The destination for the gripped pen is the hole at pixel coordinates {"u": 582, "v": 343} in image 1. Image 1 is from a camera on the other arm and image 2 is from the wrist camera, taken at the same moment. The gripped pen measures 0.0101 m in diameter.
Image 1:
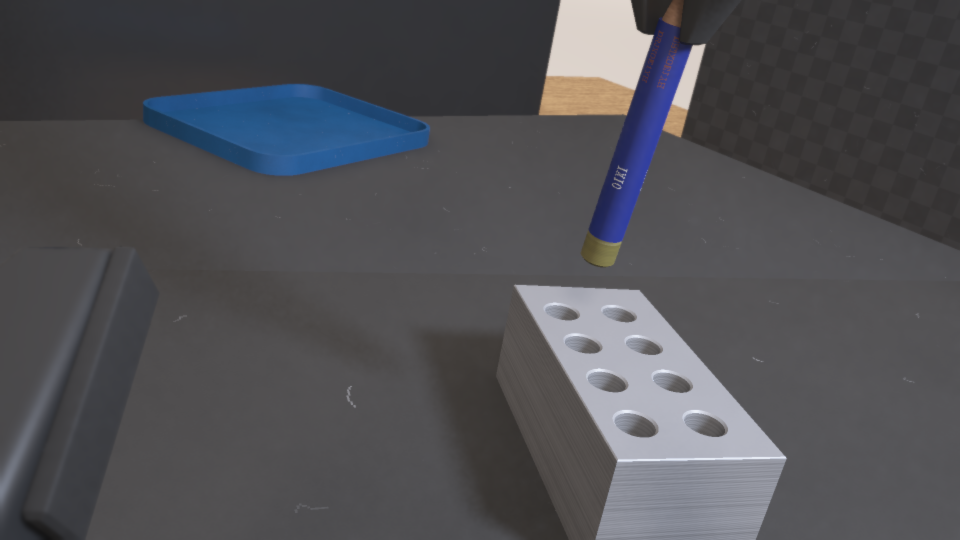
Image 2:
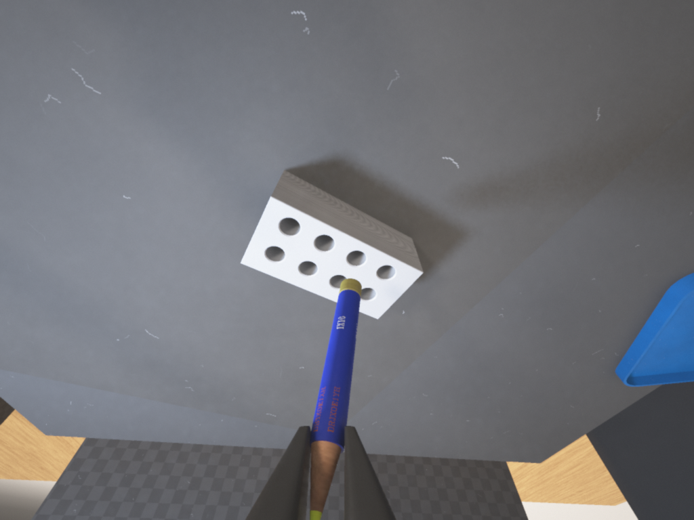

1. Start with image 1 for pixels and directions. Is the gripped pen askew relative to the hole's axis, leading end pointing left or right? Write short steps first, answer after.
Leading end at (596, 260)
50 mm back along its center line: (653, 95)
If it were straight, that would be at (637, 88)
The difference has a component of 17.7 px right
At about 3.88 px/mm, that's 17.7 / 3.88 = 4.6 mm
Its back end leans asin(4.6 / 50) = 5° that way, so its leading end points left
Answer: Left
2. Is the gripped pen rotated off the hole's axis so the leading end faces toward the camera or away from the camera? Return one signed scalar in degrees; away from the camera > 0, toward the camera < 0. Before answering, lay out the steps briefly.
Leading end at (596, 260)
50 mm back along its center line: (653, 95)
If it were straight, that would be at (637, 88)
The difference has a component of 2.4 px toward the camera
At about 0.66 px/mm, that's 2.4 / 0.66 = 3.6 mm
Its back end leans asin(3.6 / 50) = 4° that way, so its leading end points away from the camera
Answer: +4
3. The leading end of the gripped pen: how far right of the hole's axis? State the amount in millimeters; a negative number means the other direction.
-1.8
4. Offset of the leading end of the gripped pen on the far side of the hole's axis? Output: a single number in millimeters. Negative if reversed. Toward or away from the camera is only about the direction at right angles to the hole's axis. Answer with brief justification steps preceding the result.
Image 1: leading end at (596, 260), hole at (582, 343)
Image 2: leading end at (351, 285), hole at (356, 259)
Let g be the gap along the axis, d the offset away from image 1's camera, and s the offset to the right in image 1
s ≈ -1.8 mm
In image 1 it looks 24.1 mm out along the axis: 0.89 g + 0.46 d = 24.1
In image 2 it looks -3.0 mm across the axis (right is positive): 0.5 d - 0.86 s = -3.0
Solving: g = 31.8 mm, d = -9.1 mm
Answer: -9.1
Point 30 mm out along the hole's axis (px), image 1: (603, 256)
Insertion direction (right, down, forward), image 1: [-0.16, 0.90, 0.40]
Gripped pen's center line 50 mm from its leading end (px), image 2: (335, 384)
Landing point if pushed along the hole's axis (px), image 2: (350, 246)
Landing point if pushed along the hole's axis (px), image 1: (573, 355)
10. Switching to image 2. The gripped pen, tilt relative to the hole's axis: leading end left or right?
Right
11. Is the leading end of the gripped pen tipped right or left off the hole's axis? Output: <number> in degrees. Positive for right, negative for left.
+7
